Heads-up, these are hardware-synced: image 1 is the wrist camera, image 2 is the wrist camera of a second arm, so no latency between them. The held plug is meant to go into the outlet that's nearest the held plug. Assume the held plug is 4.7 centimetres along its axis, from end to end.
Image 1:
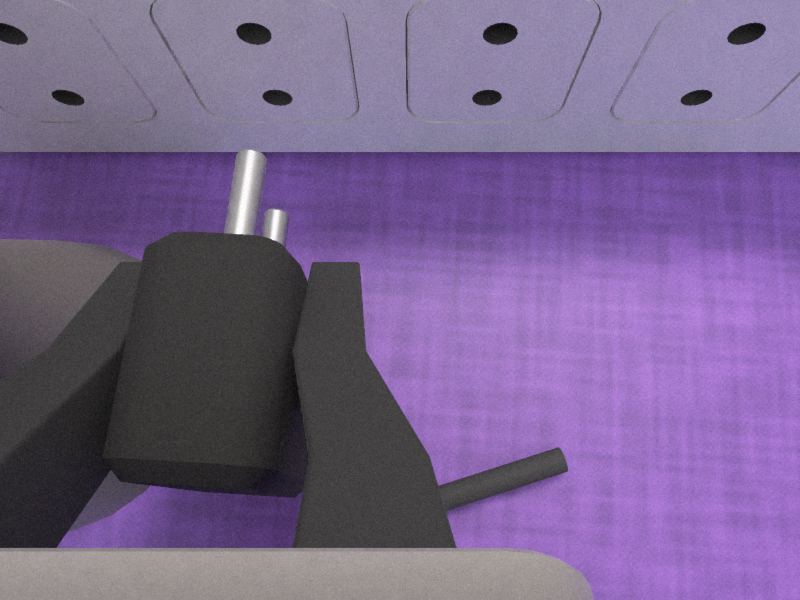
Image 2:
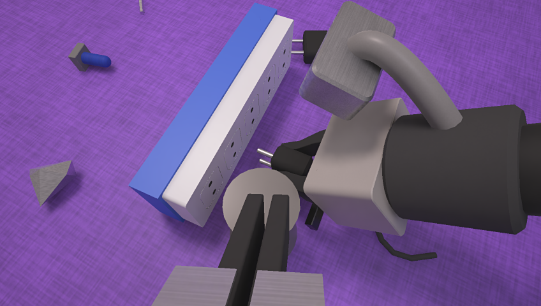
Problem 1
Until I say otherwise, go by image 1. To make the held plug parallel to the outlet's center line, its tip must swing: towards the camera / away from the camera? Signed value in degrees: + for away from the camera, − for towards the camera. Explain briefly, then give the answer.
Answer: If it were straight, the held plug would be seen about 67° from end-on
It's seen about 63° from end-on
Its tail end leans 67 - 63 = 4° towards the camera, so its tip points away from the camera
Answer: -4

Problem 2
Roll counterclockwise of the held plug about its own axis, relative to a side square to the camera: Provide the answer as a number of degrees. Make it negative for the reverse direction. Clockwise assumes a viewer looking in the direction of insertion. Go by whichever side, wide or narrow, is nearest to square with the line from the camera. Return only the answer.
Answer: 16

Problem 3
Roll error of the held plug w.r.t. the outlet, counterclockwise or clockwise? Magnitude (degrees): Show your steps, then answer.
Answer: Across its tip, its midline runs from (252, 185) to (278, 187)
Matched to the outlet, that would run from (252, 185) to (278, 187)
So it's rolled about 0°
Answer: 0°

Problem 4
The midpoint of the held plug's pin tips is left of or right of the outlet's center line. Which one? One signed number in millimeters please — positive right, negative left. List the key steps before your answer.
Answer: Tip at (265, 186), outlet at (266, 68)
Gap along the axis ≈ 24.0 mm
Pushed straight in, it lands at (273, 53)
Its miss has a component of 5.8 px right
Scale that way ≈ 6.0 px/mm
Offset = 5.8 / 6.0 = 1.0 mm
Answer: 1.0

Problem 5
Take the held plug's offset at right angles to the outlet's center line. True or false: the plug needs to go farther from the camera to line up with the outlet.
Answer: True

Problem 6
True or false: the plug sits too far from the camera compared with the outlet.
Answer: False

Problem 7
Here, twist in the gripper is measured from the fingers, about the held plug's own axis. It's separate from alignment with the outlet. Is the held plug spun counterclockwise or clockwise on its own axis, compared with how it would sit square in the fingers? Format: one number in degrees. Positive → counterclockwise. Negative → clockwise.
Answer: 0
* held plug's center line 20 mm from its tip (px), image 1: (248, 305)
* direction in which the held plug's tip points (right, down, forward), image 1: [0.06, -0.95, 0.31]
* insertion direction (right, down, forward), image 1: [0.00, -0.97, 0.24]
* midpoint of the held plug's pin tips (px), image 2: (258, 155)
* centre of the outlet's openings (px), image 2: (233, 149)
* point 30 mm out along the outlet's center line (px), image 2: (264, 161)
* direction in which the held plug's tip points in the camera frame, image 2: [-0.89, -0.37, 0.27]
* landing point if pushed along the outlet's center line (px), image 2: (234, 145)
